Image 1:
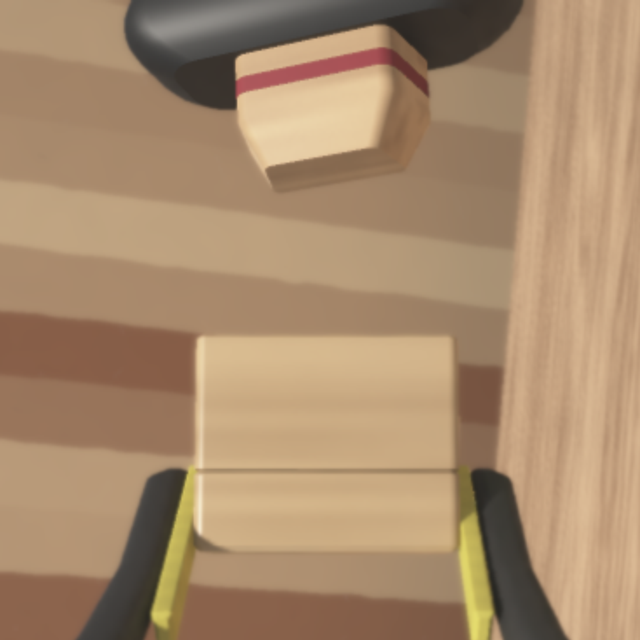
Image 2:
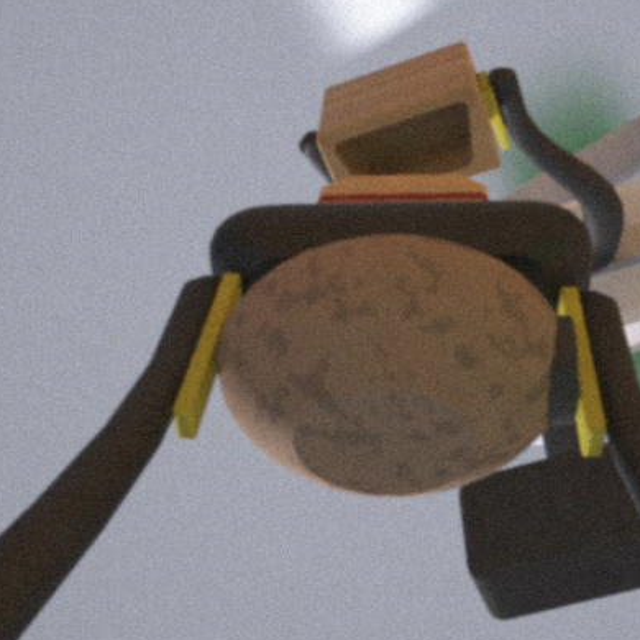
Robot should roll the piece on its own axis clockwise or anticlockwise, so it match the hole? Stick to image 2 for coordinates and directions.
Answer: anticlockwise
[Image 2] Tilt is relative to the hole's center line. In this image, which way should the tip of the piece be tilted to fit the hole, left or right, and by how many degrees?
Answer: Left, 3 degrees
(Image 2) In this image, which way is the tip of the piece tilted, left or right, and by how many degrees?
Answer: Right, 3 degrees
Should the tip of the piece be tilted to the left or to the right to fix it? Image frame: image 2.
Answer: The tip should be tilted to the left.
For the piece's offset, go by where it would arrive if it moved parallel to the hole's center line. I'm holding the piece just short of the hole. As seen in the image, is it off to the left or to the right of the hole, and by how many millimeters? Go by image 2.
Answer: To the left, 0.8 mm
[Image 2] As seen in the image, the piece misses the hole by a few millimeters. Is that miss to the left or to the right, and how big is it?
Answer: To the left, 0.8 mm
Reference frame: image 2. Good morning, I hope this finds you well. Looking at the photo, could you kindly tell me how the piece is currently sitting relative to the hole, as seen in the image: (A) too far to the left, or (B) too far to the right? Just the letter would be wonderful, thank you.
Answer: A
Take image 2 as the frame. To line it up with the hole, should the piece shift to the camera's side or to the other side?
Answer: the other side
